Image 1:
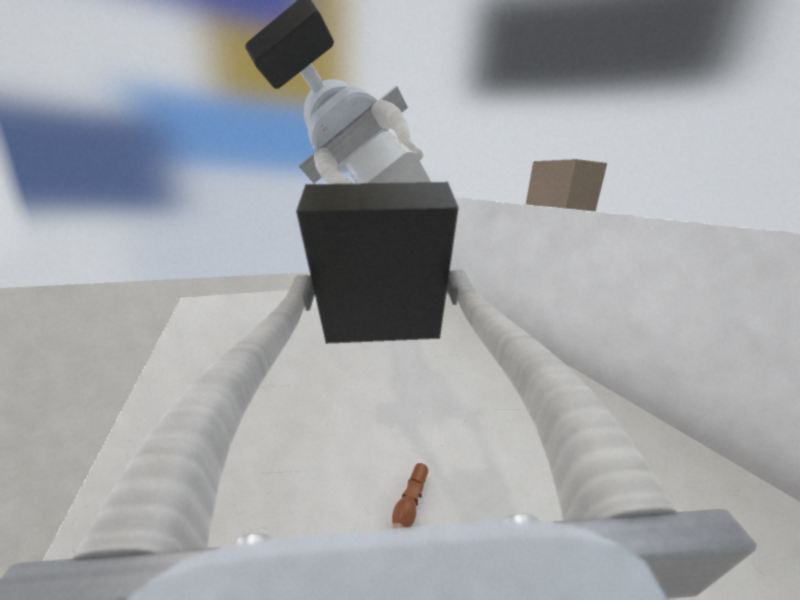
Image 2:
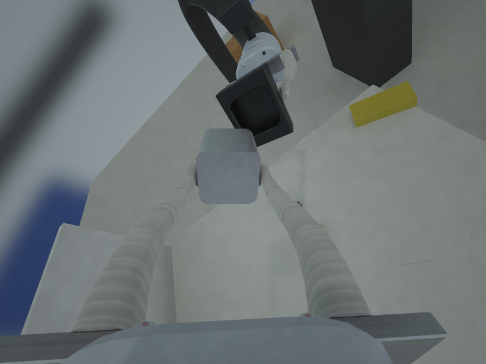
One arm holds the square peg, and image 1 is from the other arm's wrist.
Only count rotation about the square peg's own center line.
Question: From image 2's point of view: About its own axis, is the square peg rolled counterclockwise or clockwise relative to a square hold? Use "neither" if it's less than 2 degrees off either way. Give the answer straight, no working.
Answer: neither

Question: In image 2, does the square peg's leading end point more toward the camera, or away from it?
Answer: away

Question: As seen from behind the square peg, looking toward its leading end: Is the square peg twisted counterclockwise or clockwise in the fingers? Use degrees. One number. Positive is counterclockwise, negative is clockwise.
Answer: 0.0
